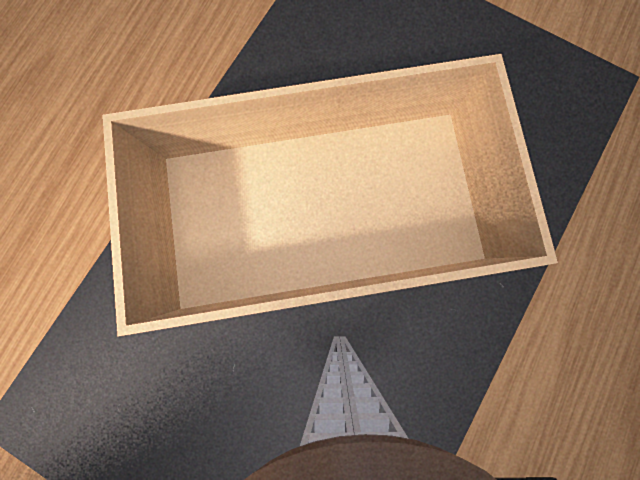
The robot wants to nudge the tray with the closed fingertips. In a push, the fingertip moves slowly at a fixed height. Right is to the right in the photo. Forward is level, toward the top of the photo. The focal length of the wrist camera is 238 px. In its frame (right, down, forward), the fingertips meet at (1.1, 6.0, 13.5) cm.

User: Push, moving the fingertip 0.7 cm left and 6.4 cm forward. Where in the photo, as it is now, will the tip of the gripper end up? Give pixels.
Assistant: (327, 233)

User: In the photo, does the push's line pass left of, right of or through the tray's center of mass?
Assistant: Through it

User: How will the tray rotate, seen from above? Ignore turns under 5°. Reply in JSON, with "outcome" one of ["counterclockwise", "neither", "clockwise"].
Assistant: {"outcome": "neither"}

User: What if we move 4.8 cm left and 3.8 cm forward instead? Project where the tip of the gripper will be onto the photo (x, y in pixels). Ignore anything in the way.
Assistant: (256, 277)
